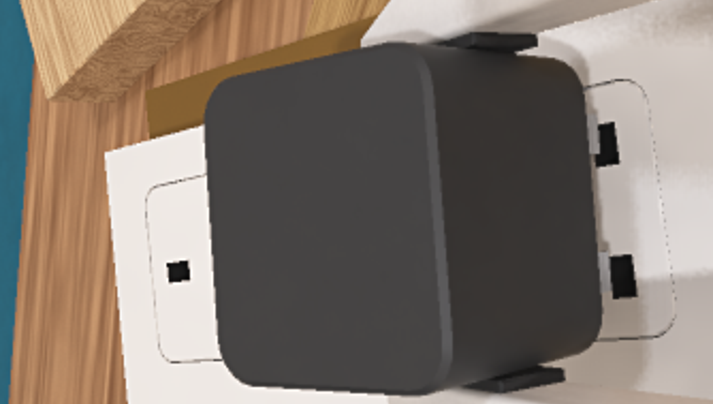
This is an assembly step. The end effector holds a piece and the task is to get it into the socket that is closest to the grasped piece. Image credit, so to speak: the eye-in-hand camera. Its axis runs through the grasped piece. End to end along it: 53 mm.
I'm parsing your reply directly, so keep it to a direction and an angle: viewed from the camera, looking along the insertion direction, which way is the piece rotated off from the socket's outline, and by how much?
clockwise 3°
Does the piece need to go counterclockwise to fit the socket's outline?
Yes
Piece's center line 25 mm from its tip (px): (451, 214)
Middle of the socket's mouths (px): (566, 217)
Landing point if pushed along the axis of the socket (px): (566, 205)
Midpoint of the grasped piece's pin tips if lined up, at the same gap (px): (547, 218)
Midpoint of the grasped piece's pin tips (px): (547, 206)
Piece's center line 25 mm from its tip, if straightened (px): (450, 213)
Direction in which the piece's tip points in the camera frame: [0.64, -0.01, 0.77]
